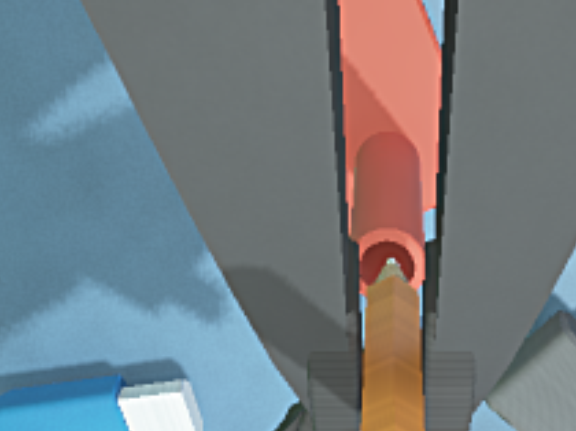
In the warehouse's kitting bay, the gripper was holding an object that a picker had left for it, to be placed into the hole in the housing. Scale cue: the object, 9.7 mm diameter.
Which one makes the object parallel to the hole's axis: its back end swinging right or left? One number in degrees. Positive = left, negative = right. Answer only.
0
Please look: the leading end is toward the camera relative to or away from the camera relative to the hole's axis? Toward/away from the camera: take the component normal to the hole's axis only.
Toward
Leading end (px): (391, 260)
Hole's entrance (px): (387, 268)
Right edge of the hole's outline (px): (415, 268)
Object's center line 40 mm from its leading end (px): (391, 387)
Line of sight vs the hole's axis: 26 degrees
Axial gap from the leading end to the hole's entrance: 20.2 mm
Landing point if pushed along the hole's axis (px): (391, 211)
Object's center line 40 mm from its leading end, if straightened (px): (391, 387)
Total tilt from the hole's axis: 0 degrees
